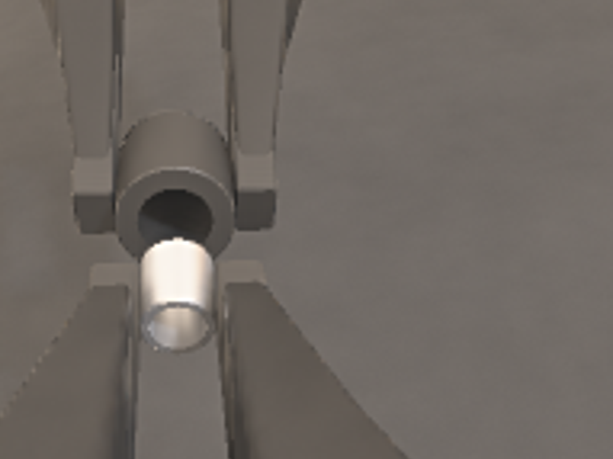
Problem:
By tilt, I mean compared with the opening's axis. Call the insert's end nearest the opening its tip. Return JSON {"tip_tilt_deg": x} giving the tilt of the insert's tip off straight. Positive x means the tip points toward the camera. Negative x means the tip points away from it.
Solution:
{"tip_tilt_deg": 6}
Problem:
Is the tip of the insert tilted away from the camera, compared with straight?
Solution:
No
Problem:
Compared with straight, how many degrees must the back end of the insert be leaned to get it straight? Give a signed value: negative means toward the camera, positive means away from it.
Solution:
-6°
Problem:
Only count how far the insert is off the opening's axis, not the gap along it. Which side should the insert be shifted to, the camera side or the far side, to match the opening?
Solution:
The camera side, 2 mm.
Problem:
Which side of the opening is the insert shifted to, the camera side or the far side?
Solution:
The far side, 2 mm.
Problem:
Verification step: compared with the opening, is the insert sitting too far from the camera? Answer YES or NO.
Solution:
YES
